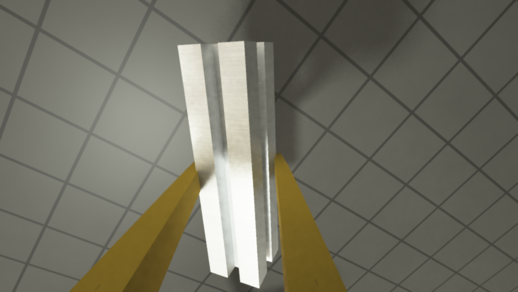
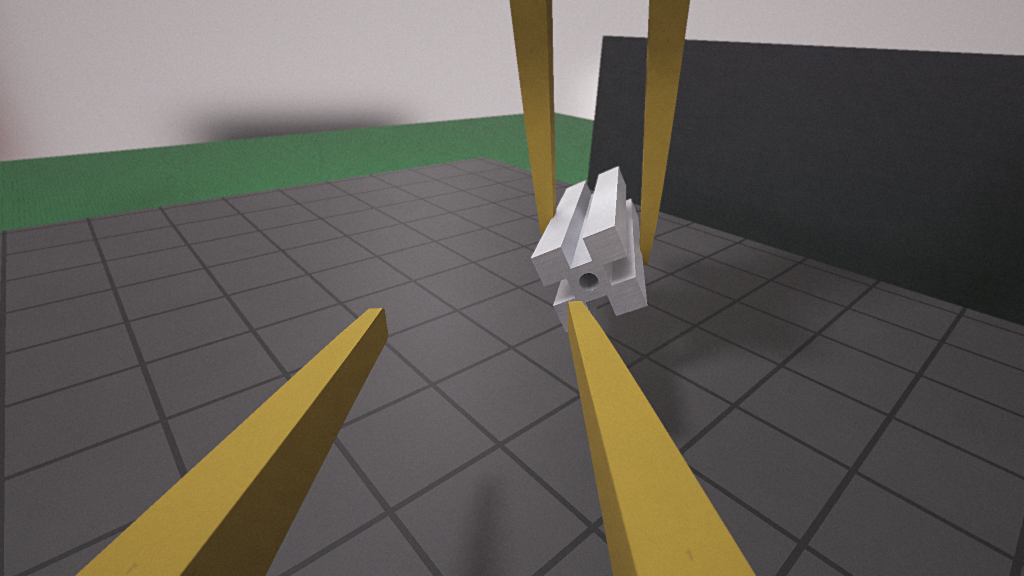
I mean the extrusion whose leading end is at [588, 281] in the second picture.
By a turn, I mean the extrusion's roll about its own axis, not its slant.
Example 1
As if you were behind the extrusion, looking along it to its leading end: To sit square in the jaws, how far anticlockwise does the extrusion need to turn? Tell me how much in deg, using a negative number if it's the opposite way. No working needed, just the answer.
22
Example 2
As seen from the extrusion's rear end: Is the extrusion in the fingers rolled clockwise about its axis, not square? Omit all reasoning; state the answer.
yes
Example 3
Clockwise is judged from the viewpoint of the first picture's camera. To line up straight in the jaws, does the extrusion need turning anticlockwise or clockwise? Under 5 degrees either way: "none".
anticlockwise
